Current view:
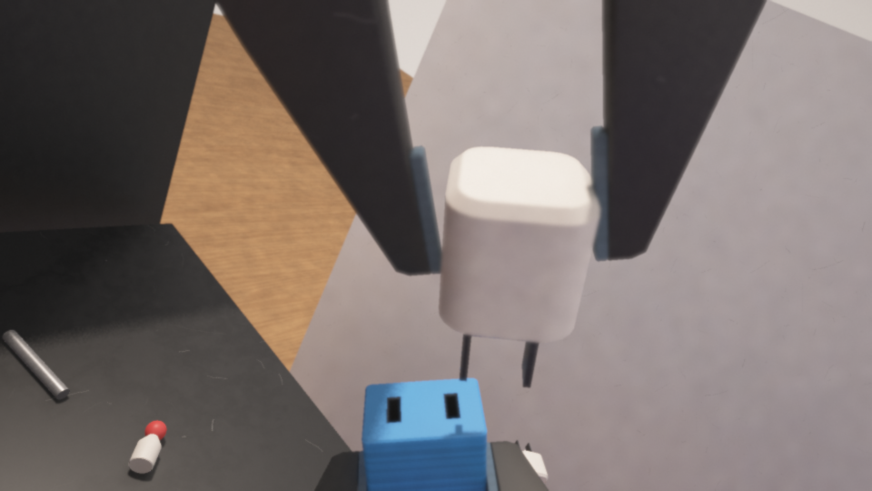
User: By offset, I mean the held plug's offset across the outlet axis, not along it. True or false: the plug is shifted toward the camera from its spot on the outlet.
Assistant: True
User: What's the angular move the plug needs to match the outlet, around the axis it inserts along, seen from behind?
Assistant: 9 degrees counterclockwise
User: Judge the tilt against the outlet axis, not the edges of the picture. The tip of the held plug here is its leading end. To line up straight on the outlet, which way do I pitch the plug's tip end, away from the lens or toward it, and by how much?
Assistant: Toward the lens, 5°
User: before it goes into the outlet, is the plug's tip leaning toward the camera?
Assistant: no
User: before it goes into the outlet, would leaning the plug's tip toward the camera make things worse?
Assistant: no
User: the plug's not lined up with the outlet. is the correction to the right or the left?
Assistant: to the left
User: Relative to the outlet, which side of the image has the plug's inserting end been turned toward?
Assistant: Left
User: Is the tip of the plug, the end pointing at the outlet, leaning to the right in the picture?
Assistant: No
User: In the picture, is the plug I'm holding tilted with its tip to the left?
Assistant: Yes
